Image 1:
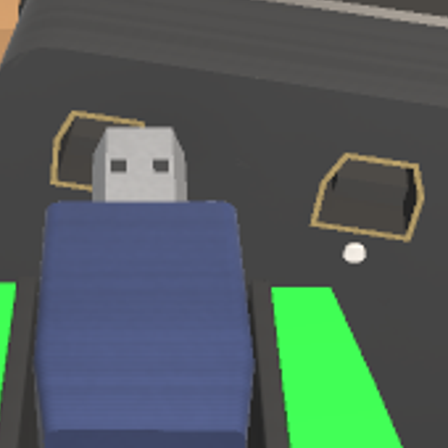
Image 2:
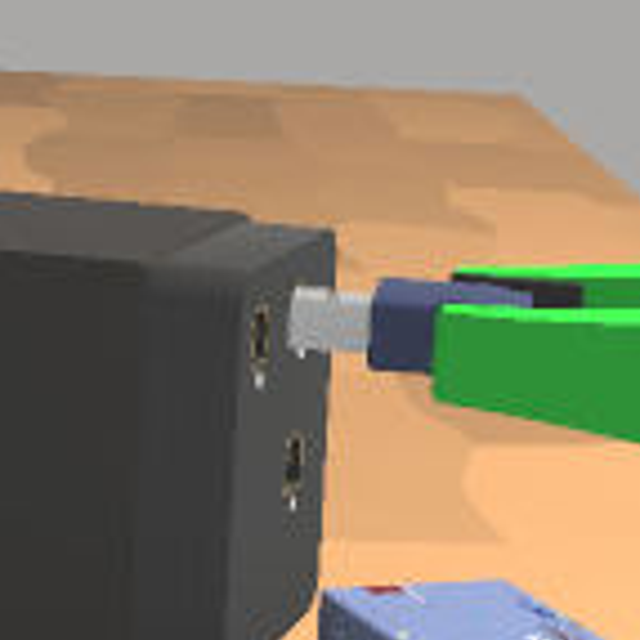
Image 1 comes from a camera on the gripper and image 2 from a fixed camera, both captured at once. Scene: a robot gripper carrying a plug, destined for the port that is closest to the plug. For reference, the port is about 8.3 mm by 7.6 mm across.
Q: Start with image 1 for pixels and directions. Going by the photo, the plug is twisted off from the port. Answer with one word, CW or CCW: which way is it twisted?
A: CCW

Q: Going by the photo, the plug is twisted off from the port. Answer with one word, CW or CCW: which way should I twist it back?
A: CW

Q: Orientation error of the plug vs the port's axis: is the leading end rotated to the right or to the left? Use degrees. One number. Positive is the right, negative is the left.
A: -7.4

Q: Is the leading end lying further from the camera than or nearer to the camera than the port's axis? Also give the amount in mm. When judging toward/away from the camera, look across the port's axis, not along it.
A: Nearer, 3.1 mm

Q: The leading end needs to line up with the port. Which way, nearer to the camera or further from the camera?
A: Further

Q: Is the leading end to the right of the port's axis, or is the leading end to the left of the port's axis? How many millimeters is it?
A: Right, 3.2 mm
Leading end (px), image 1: (138, 160)
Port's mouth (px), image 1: (103, 154)
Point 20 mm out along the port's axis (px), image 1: (67, 299)
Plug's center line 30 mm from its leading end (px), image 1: (143, 421)
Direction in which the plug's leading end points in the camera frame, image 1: [0.01, -0.63, 0.78]
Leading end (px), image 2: (292, 315)
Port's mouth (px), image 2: (259, 336)
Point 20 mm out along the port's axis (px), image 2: (393, 349)
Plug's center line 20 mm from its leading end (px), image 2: (428, 327)
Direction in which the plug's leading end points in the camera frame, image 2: [-0.99, -0.08, 0.12]
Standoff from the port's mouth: 3.8 mm
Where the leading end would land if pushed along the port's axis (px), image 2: (266, 313)
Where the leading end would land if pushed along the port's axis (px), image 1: (143, 135)

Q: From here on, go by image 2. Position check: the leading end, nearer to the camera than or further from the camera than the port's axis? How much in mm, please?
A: Further, 2.9 mm
